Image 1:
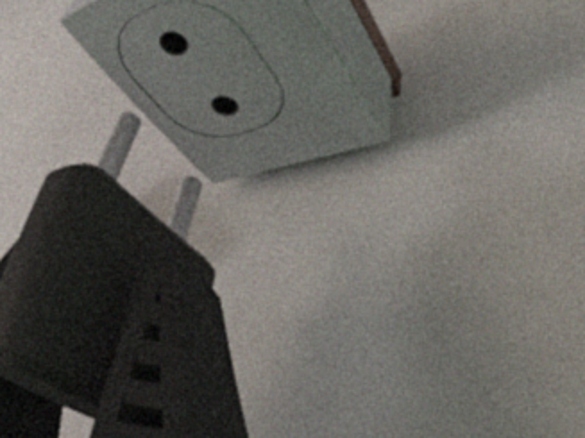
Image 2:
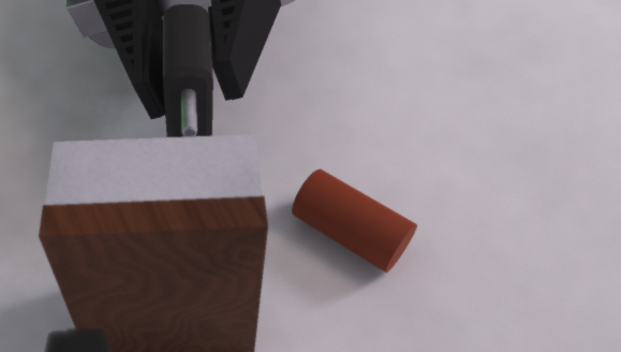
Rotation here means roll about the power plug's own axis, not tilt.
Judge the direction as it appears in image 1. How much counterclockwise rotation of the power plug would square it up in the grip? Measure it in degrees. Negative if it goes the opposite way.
-17.3
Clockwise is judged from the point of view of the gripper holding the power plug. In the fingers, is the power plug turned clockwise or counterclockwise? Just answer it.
counterclockwise
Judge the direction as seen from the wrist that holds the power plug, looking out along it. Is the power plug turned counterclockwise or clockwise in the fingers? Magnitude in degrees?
counterclockwise, 17.3°
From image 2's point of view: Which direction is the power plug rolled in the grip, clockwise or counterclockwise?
clockwise
